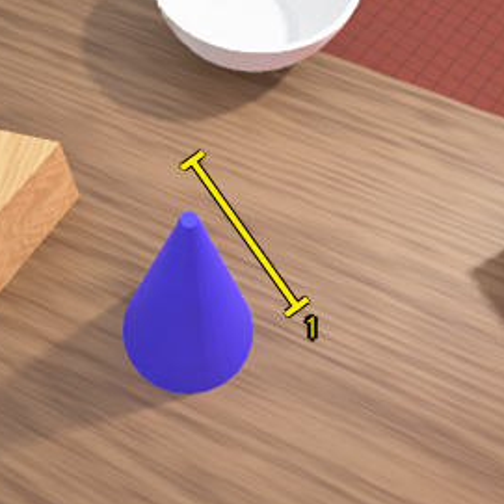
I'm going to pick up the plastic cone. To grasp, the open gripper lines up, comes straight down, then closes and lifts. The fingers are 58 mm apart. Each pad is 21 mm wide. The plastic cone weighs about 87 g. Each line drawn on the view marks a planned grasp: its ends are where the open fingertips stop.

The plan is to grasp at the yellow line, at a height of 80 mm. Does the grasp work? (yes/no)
no
